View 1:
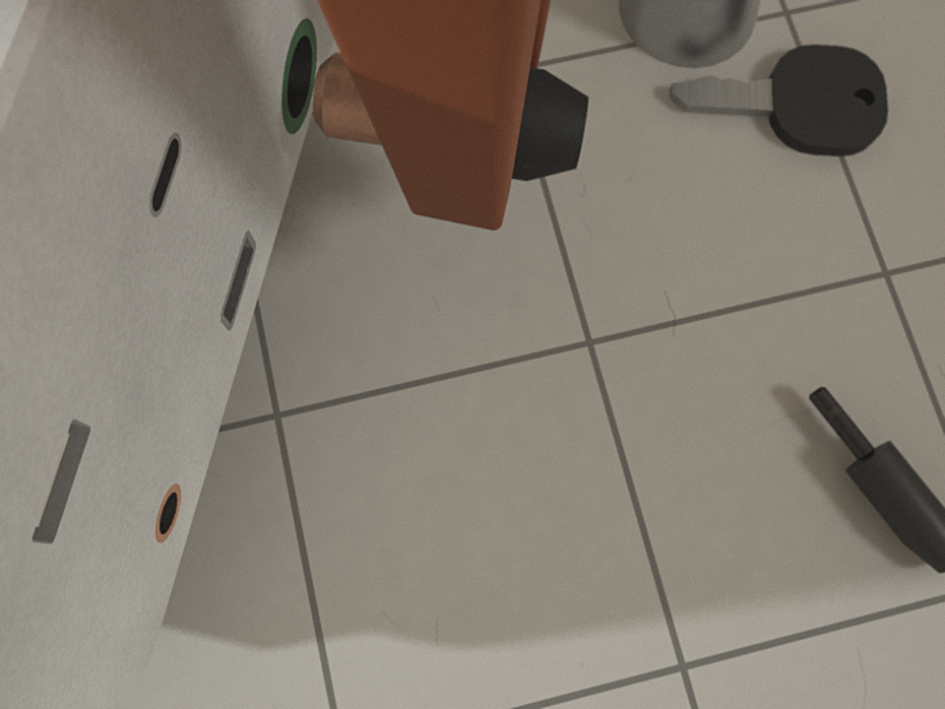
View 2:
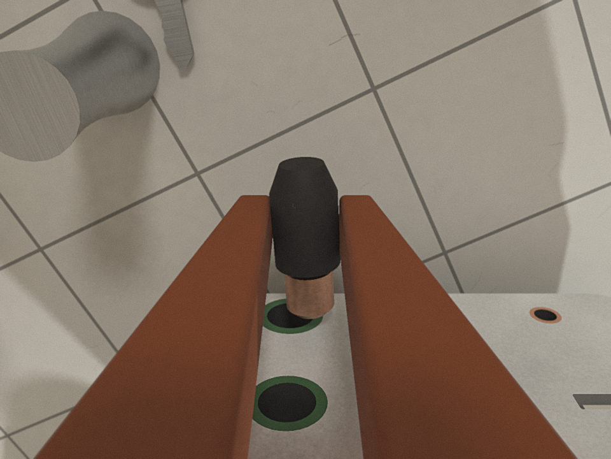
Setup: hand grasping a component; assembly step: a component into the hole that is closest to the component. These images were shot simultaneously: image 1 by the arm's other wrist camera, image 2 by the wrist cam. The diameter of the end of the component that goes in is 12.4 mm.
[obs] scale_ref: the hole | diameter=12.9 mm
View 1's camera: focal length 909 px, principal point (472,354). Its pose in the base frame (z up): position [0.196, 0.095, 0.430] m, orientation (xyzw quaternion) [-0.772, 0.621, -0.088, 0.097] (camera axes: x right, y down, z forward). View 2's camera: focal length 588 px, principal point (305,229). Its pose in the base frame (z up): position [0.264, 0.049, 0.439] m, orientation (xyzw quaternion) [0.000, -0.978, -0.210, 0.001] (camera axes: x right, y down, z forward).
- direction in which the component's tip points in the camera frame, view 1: [-0.99, -0.15, 0.02]
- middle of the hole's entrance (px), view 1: (299,77)

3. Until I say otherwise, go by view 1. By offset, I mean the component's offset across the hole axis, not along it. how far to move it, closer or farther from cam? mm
farther, 8.1 mm

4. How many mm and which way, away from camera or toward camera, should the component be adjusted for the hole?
8.1 mm away from the camera.
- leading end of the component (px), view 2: (310,309)
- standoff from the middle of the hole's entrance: 5.6 mm
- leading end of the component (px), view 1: (319,93)

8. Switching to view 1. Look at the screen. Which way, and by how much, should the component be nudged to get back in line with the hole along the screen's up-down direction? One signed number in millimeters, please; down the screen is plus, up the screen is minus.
-1.8 mm

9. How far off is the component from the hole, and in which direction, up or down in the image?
1.8 mm down
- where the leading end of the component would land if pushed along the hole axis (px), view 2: (310,328)
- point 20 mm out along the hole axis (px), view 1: (423,102)

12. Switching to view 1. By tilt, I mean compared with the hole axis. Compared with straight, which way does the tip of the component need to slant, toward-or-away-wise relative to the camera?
Away from the camera

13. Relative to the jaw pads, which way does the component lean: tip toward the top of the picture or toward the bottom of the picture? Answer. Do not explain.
down
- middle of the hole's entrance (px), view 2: (290,315)
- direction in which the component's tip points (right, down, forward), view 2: [0.06, 0.91, 0.40]
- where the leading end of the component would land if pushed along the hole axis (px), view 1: (283,86)
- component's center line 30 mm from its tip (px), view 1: (517,123)
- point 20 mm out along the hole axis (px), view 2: (289,249)
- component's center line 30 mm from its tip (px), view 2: (303,202)
